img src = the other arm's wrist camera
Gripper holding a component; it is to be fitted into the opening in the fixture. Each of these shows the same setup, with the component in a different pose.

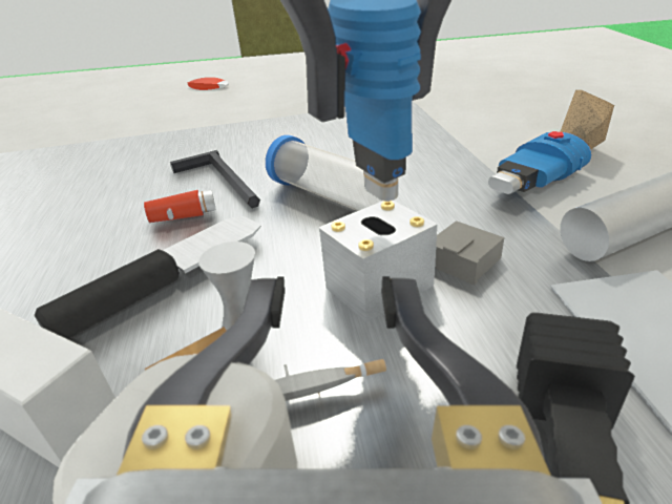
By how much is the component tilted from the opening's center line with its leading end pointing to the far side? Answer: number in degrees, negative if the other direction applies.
3.9

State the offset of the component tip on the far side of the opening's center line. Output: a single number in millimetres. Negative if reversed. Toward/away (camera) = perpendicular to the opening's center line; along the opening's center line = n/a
-1.7

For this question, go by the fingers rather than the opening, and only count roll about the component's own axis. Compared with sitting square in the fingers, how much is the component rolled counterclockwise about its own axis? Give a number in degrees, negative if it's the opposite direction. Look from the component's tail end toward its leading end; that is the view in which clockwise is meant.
0.1

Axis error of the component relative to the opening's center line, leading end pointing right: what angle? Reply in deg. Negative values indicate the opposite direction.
1.8

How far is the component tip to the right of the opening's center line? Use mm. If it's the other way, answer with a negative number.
1.5

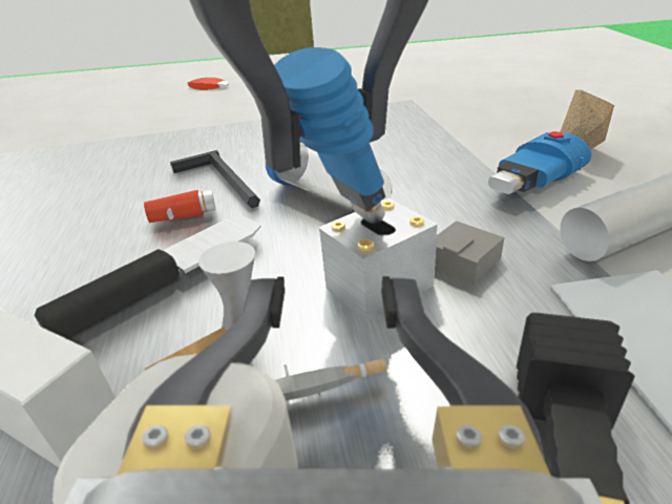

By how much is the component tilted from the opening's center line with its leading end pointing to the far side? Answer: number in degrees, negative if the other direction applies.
14.0

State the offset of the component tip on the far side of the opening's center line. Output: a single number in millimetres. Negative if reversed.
4.1

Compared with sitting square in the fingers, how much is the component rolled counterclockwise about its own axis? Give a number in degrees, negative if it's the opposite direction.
-1.2

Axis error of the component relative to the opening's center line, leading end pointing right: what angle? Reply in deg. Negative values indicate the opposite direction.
16.1

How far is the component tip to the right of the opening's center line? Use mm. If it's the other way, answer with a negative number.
-2.9

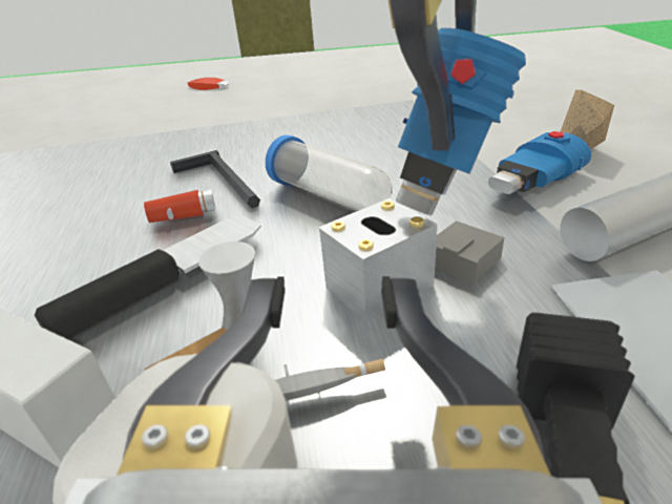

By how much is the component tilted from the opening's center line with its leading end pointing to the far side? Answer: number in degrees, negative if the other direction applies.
-22.0

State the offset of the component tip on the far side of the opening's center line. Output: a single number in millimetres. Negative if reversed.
5.2

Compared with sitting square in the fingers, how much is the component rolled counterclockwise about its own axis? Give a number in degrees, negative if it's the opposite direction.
-11.9

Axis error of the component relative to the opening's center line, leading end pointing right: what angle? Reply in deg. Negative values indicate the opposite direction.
-21.6

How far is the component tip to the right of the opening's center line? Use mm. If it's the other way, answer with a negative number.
13.6

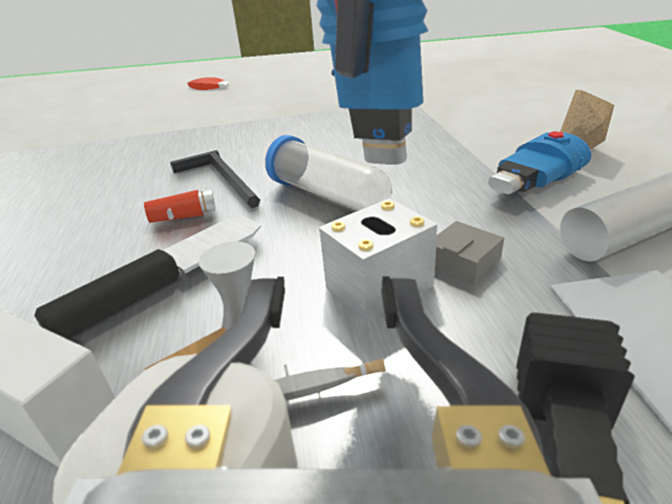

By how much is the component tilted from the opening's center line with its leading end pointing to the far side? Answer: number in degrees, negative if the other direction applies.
-1.3

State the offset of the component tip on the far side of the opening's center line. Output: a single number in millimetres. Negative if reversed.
-3.5

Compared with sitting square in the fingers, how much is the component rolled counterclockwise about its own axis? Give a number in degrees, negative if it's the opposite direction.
-0.1

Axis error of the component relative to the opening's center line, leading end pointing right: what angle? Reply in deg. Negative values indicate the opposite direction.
4.8

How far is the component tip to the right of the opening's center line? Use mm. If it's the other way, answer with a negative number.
3.2

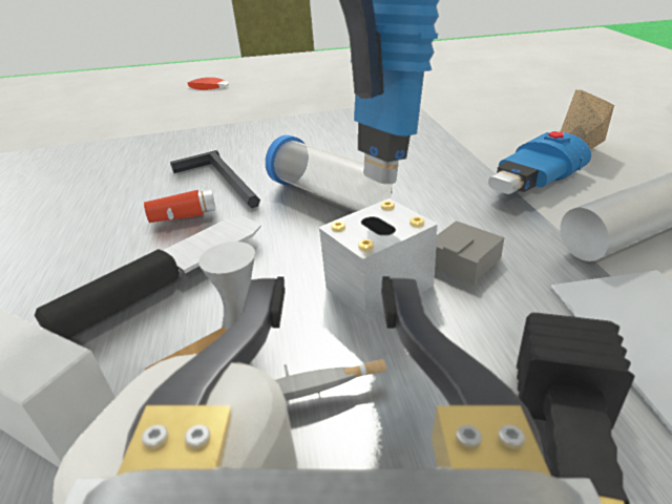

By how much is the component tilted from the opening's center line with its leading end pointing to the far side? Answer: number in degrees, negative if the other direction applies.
-6.9

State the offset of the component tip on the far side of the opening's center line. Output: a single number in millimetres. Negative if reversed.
6.1

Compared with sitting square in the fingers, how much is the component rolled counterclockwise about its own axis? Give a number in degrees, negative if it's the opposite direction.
-26.1

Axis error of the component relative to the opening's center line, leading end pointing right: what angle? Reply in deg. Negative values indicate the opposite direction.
-5.9

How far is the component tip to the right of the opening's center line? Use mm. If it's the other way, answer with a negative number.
1.0
